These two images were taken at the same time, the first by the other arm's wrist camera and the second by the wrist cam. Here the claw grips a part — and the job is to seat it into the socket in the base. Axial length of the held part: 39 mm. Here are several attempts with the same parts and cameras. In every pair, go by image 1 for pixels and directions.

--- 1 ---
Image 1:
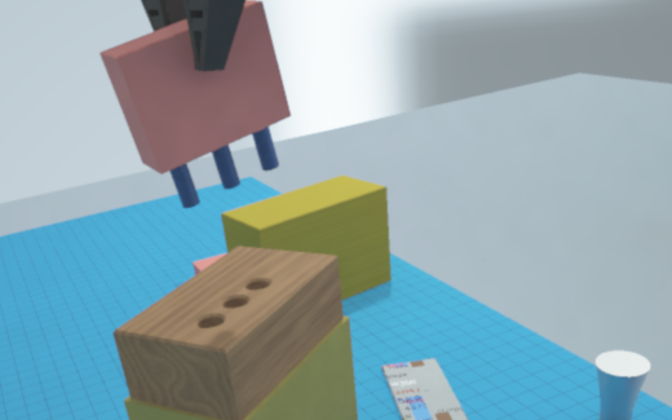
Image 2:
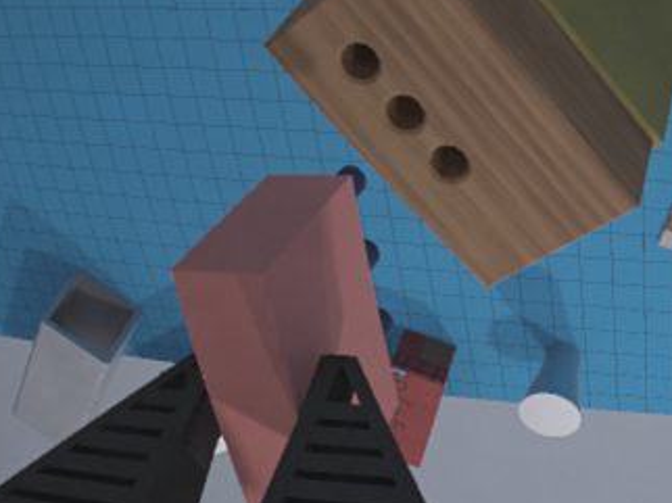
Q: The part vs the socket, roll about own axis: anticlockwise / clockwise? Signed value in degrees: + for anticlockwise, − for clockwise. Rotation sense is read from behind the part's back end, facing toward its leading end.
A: -32
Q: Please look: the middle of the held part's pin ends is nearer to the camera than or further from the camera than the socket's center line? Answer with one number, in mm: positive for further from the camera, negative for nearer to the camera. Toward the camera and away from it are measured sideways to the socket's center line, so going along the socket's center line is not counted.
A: 4
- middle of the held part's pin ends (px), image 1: (231, 185)
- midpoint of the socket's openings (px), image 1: (234, 301)

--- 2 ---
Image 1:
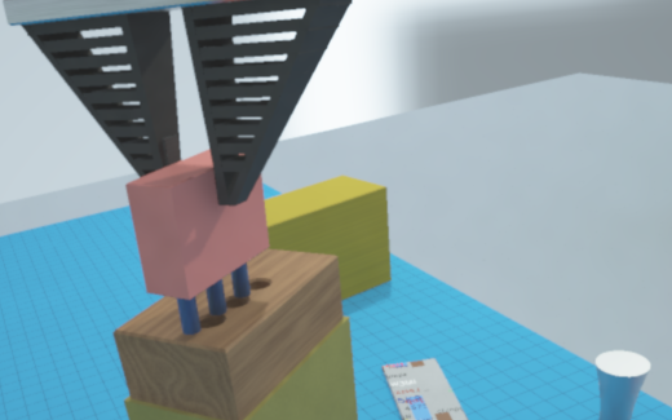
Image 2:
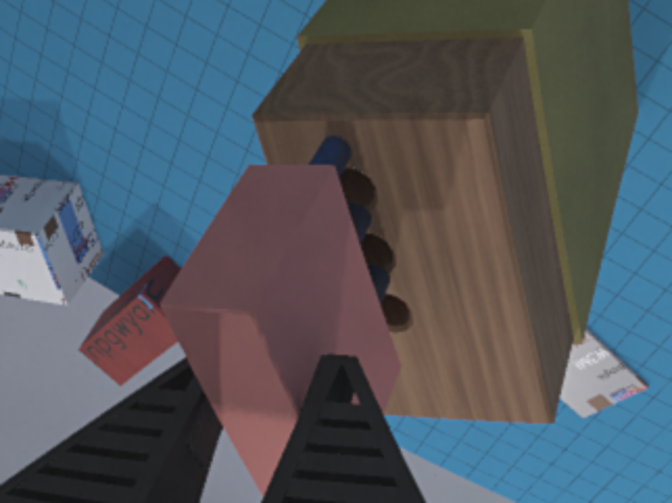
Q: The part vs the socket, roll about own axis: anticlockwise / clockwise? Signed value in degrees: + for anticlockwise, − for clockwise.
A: 0
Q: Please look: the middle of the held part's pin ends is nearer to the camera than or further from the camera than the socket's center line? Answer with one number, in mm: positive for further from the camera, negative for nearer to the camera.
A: -6
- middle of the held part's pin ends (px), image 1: (218, 311)
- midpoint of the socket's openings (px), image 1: (234, 301)
